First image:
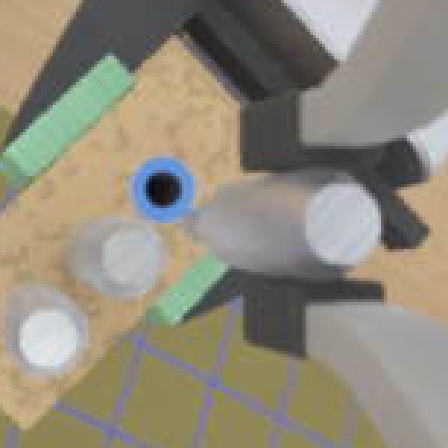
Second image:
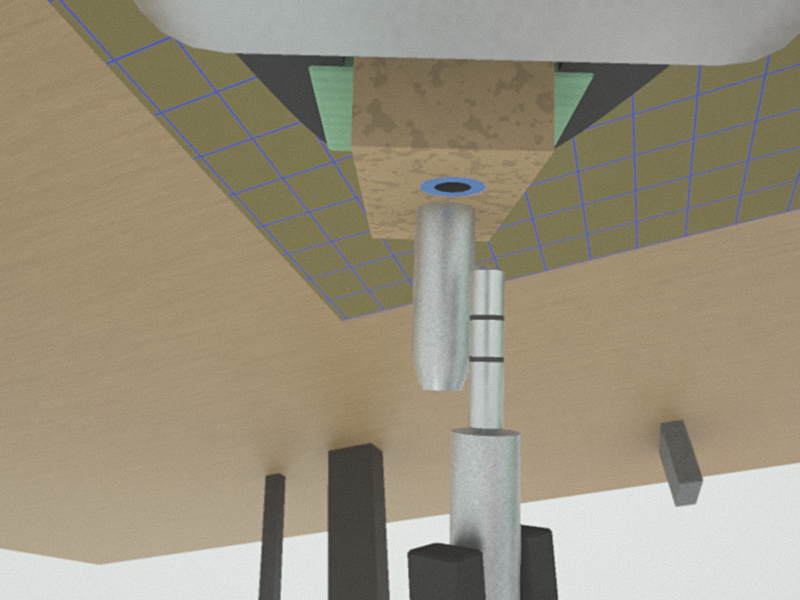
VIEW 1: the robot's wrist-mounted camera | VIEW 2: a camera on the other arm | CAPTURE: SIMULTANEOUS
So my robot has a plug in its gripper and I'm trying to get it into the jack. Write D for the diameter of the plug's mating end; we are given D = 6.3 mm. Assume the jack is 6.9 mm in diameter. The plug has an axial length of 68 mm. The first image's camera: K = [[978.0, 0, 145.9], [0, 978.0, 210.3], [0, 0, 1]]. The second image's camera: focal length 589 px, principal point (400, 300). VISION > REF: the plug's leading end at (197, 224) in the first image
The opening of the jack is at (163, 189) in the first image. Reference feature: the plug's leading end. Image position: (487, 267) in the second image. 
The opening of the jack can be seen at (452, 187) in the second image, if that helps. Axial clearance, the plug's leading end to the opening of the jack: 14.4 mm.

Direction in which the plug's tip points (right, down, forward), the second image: [0.02, -0.99, 0.10]
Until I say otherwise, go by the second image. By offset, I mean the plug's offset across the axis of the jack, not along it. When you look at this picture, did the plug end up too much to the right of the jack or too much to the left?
right
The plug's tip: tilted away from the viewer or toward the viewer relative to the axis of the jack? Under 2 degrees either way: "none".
none
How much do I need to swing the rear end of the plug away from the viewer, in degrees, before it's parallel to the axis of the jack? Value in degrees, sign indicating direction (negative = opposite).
-0.3
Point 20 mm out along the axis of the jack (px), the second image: (450, 295)
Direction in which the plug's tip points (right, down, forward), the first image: [-0.17, 0.01, 0.99]
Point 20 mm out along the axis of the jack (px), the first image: (185, 184)
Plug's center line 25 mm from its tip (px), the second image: (485, 403)
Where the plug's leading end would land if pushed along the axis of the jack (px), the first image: (180, 224)
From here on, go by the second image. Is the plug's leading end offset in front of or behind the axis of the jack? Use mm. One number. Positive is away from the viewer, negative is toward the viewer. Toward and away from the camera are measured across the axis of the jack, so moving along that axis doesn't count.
3.0
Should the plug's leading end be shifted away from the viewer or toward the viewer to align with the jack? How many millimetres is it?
3.0 mm toward
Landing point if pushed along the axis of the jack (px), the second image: (488, 191)
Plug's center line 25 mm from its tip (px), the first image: (235, 224)
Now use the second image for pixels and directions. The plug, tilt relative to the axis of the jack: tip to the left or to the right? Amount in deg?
0.1 degrees left
